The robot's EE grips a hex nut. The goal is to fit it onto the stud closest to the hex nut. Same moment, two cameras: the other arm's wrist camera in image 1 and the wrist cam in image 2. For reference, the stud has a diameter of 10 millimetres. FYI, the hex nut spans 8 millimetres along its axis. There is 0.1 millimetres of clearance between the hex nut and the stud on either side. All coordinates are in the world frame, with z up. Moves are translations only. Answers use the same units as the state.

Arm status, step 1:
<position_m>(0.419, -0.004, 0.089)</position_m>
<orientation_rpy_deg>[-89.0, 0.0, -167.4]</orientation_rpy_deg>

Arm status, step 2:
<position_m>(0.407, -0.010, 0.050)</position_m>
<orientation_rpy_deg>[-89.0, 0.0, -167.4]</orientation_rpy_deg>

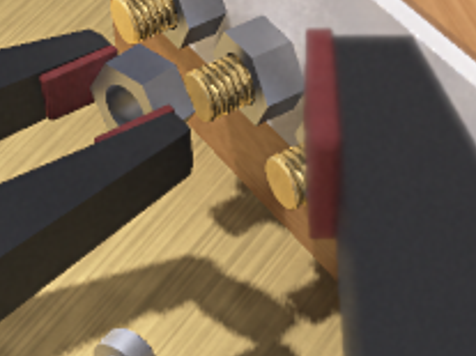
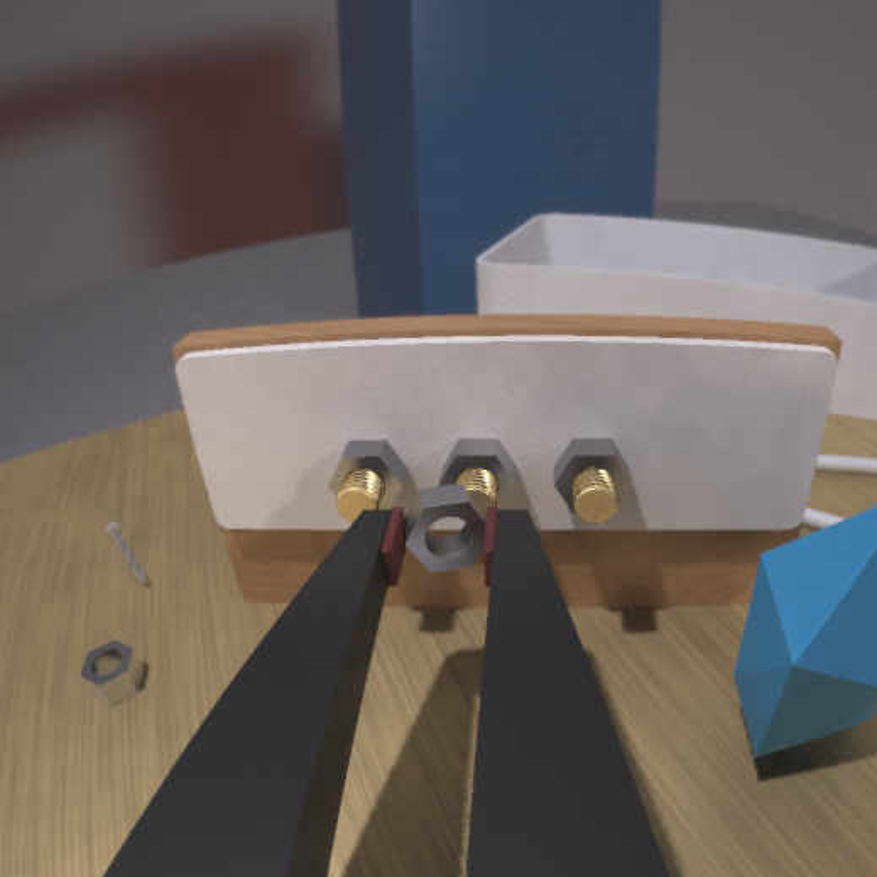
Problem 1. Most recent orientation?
[-89.0, 0.0, -167.4]

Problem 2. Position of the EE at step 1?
(0.419, -0.004, 0.089)
